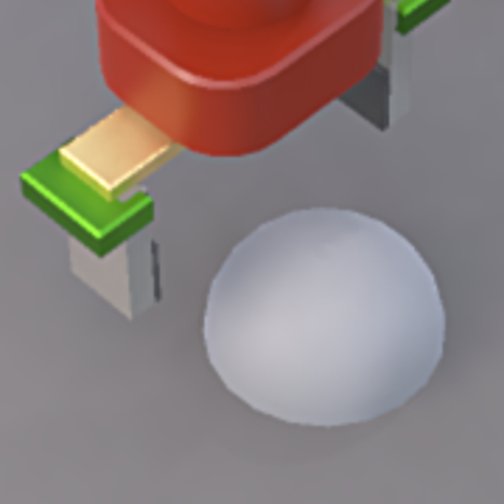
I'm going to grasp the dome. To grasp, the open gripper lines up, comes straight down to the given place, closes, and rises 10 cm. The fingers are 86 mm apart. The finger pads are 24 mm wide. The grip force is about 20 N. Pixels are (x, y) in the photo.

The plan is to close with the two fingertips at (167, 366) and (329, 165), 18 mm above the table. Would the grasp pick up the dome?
No
